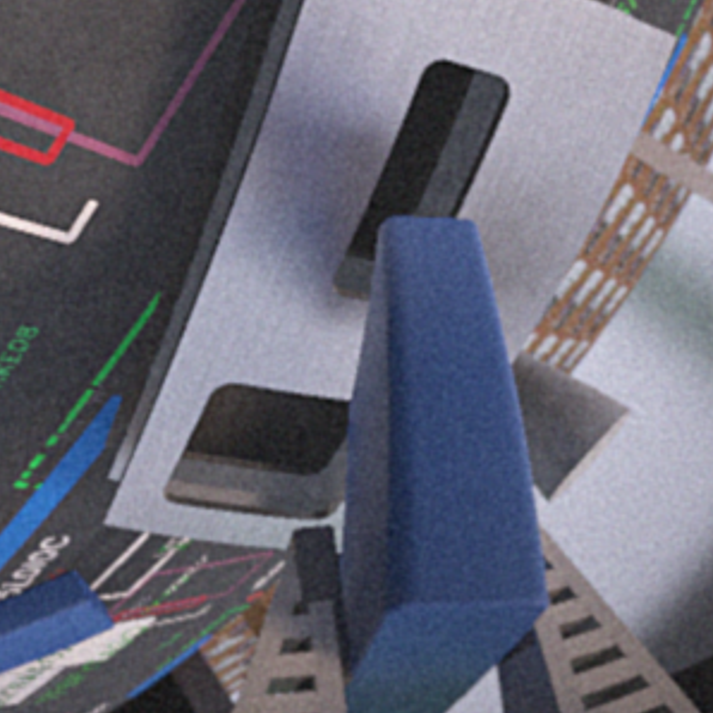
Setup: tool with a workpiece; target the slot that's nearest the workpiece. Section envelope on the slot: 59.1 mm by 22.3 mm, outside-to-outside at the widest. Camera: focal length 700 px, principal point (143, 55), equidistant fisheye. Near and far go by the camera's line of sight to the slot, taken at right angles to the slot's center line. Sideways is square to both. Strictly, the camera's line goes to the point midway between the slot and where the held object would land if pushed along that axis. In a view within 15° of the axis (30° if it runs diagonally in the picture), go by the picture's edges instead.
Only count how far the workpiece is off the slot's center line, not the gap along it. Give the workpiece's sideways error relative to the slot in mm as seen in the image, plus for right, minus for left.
-15.3 mm
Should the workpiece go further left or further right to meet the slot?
right
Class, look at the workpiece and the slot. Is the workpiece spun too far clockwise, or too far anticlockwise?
anticlockwise
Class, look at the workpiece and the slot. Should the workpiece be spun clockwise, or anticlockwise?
clockwise
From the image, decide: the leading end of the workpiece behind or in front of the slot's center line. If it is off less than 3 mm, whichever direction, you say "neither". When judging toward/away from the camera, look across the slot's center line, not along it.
behind
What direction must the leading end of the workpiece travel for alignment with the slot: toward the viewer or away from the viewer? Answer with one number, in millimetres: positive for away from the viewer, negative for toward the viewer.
-14.4
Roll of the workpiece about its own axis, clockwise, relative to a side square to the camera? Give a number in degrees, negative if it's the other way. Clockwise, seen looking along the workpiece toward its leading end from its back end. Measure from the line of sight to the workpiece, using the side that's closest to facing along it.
13
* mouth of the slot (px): (421, 193)
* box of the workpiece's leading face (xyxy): [350, 216, 477, 412]
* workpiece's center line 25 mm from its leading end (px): (415, 421)
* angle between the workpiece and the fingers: 14°
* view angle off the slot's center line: 35°
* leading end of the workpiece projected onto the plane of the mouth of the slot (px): (385, 272)
